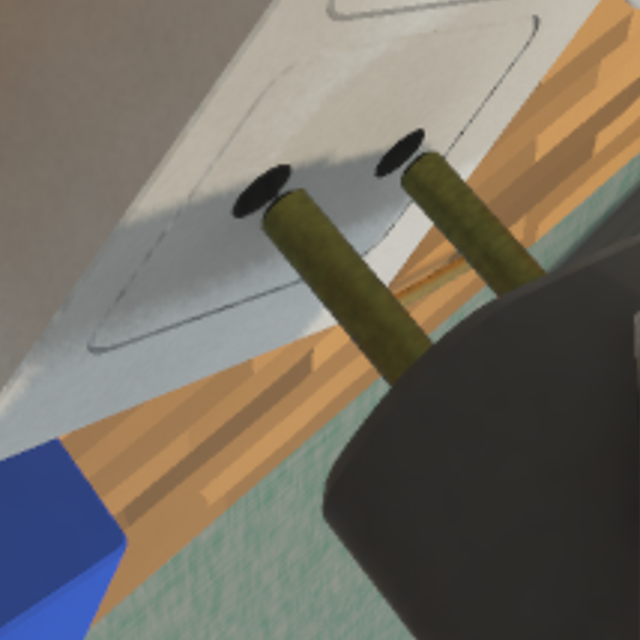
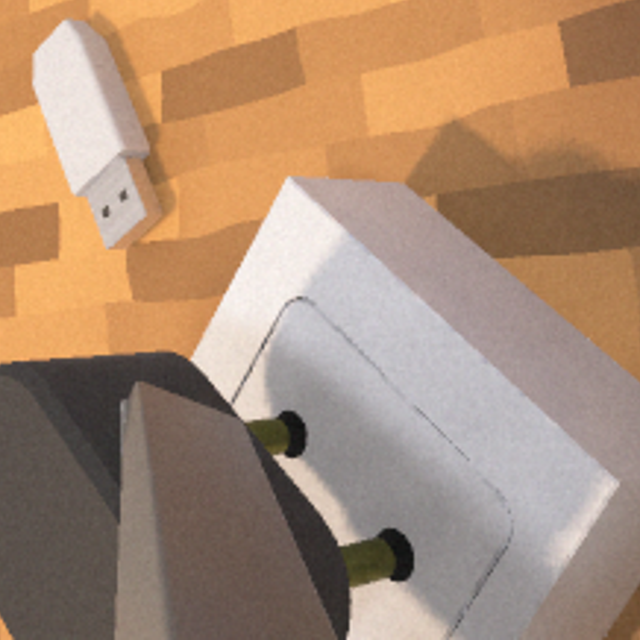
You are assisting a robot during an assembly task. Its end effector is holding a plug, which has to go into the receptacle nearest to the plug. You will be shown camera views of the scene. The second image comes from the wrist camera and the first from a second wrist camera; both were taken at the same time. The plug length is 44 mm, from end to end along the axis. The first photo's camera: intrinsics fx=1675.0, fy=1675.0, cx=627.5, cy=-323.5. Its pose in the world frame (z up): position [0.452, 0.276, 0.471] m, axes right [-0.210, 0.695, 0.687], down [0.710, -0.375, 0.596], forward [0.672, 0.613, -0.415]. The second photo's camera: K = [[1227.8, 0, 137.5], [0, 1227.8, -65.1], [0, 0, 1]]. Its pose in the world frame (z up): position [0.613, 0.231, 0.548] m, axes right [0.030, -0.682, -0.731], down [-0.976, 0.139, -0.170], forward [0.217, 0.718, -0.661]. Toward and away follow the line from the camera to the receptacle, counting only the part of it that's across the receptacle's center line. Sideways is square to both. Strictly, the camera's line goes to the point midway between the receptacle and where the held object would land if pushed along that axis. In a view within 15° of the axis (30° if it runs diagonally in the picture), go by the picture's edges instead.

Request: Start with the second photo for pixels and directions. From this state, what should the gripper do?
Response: It's lined up and straight, so guide it straight in.
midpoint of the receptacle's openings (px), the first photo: (335, 171)
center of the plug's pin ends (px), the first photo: (352, 184)
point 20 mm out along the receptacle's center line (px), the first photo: (491, 353)
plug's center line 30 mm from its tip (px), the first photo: (597, 469)
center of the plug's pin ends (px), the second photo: (327, 493)
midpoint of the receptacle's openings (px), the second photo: (339, 491)
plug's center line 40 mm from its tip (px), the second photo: (72, 545)
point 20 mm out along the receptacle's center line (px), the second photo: (226, 515)
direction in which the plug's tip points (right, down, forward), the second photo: [0.73, 0.17, 0.66]
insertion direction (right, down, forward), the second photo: [0.73, 0.17, 0.66]
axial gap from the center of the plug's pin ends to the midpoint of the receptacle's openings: 1.8 mm
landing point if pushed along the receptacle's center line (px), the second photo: (337, 491)
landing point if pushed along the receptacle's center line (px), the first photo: (338, 168)
